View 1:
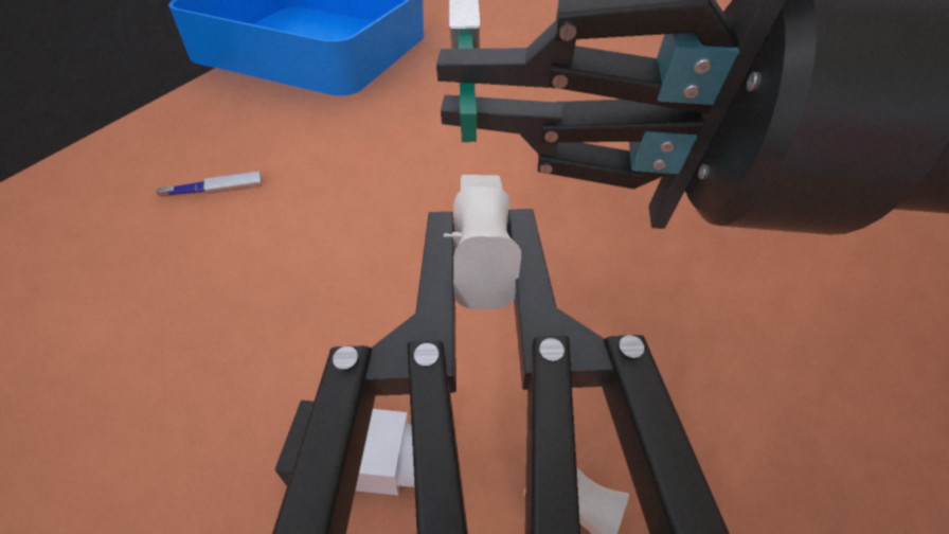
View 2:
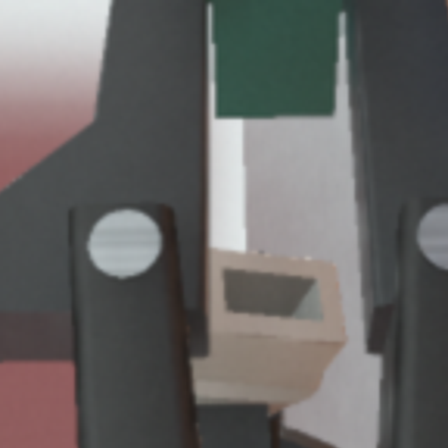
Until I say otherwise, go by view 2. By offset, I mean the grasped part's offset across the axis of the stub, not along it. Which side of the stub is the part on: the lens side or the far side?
the lens side
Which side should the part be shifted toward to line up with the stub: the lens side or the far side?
the far side
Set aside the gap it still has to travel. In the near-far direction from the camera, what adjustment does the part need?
Move it farther from the camera.
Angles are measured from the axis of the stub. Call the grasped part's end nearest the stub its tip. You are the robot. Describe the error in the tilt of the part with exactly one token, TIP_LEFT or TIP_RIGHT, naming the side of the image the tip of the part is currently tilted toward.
TIP_RIGHT
